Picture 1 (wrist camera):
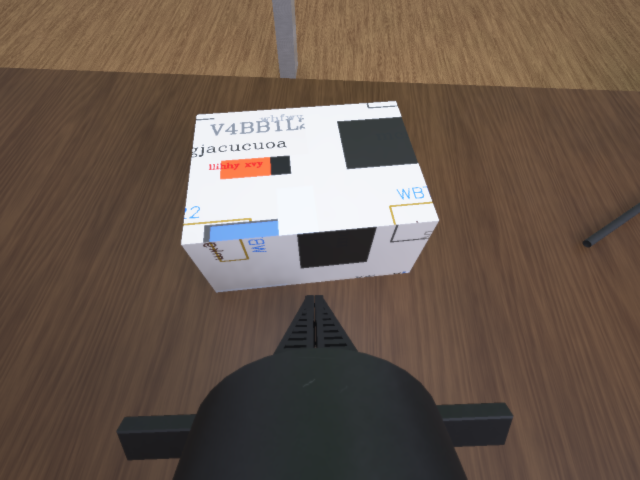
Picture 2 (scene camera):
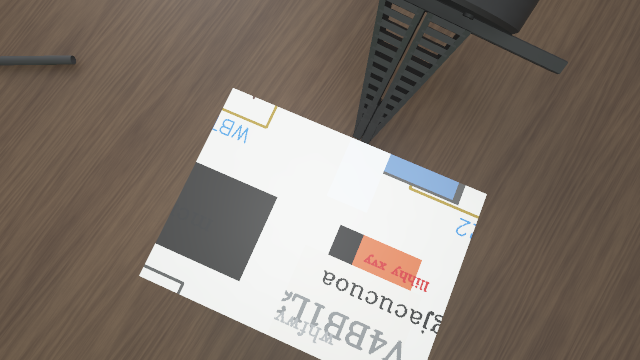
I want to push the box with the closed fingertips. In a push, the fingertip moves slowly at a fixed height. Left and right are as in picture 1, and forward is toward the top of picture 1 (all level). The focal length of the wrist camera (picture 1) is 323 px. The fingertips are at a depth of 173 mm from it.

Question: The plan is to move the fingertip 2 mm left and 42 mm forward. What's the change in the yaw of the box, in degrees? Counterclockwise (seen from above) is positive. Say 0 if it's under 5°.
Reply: 0
